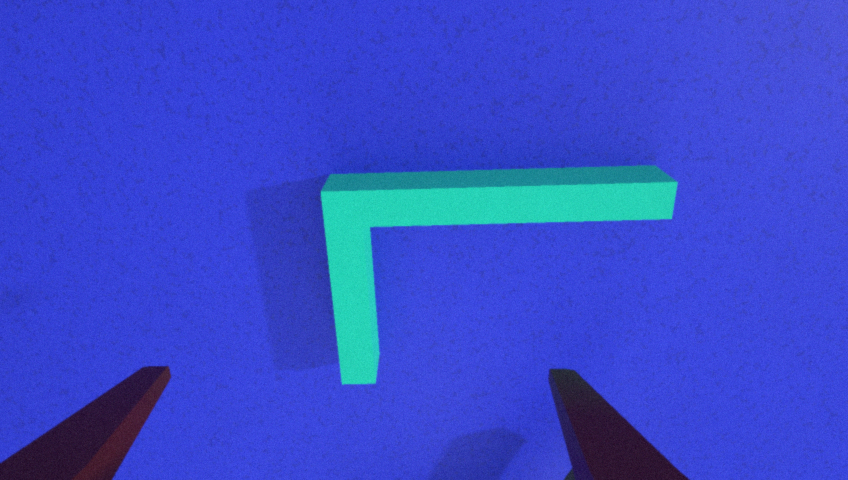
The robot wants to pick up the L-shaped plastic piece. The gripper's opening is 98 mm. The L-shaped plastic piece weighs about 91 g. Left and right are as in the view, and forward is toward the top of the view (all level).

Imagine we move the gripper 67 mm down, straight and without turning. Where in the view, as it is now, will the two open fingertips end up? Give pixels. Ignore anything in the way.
[247, 258] and [511, 260]

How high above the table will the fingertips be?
66 mm

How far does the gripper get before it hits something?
All the way

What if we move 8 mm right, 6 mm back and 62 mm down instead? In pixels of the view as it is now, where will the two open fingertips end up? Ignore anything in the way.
[267, 278] and [535, 280]

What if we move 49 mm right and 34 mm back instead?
[364, 470] and [710, 473]

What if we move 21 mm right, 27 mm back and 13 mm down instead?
[275, 419] and [602, 422]
